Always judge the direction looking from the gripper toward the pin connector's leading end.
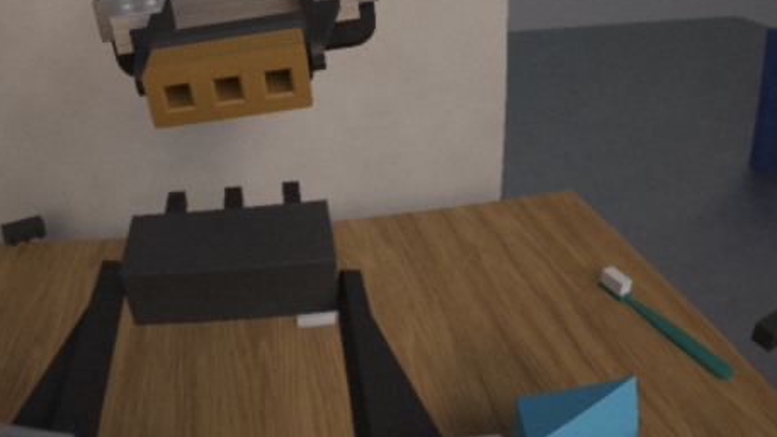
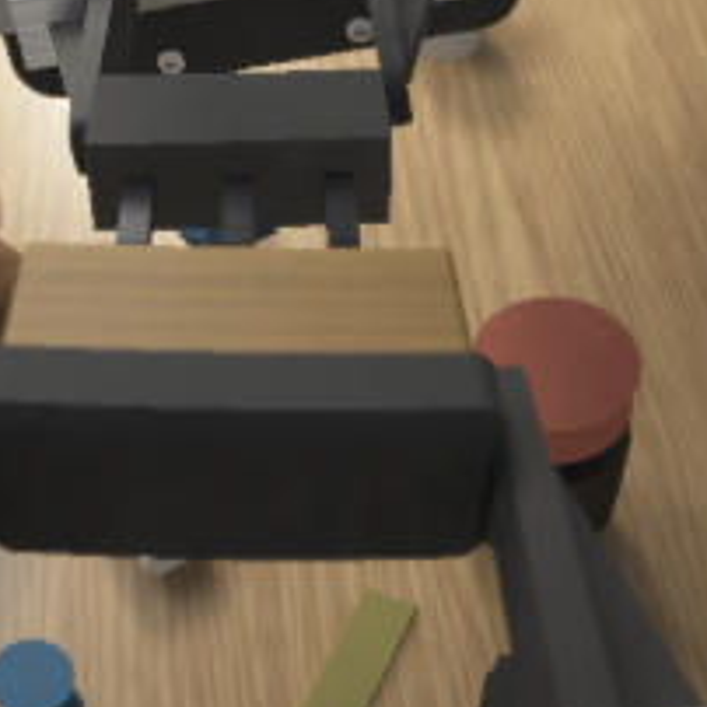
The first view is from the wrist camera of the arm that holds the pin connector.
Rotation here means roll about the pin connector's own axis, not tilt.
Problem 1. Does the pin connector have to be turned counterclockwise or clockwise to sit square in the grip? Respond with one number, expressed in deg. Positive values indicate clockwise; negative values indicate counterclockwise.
9
